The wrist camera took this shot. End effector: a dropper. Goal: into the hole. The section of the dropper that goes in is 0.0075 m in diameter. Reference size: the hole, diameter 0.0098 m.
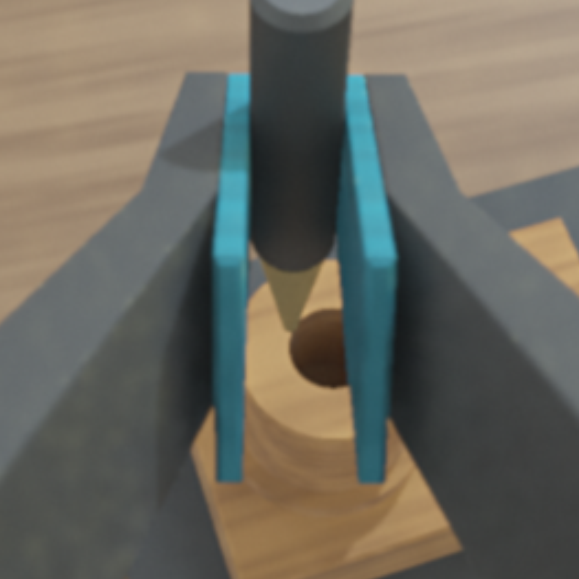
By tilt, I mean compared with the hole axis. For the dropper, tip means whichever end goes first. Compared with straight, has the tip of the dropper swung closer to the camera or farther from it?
closer
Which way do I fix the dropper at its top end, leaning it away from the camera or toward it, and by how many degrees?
Toward the camera, 7°
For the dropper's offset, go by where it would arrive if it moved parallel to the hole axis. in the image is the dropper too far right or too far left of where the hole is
too far left
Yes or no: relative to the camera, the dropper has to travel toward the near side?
No
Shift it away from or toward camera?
Away
